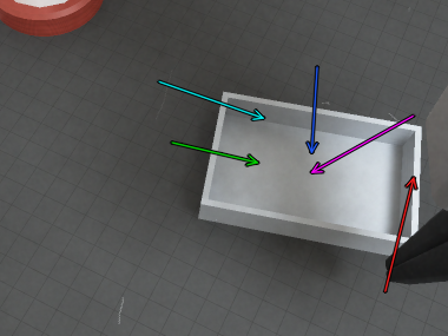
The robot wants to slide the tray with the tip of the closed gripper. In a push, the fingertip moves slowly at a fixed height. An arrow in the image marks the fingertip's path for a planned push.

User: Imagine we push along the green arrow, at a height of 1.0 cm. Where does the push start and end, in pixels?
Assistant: From (171, 142) to (257, 162)

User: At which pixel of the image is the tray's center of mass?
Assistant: (308, 175)

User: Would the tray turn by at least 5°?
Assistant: No.
